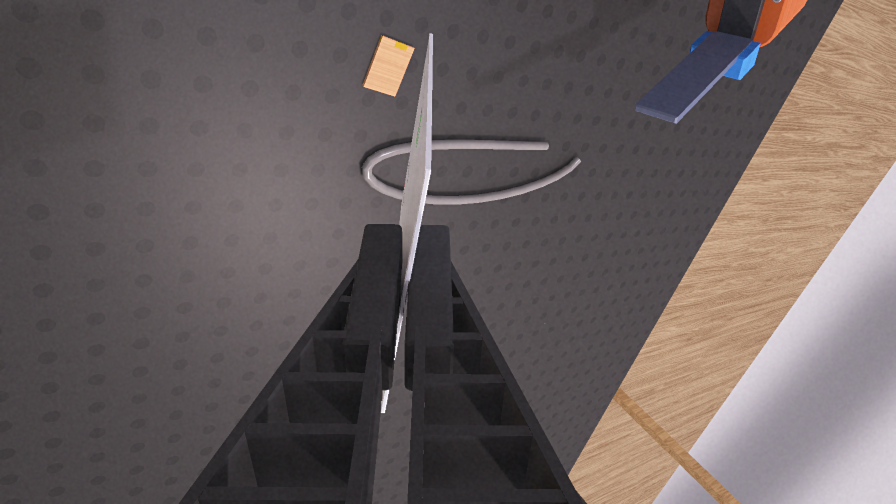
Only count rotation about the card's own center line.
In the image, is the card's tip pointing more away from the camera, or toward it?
Away

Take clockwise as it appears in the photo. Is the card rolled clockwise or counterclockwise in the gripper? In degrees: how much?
9° clockwise
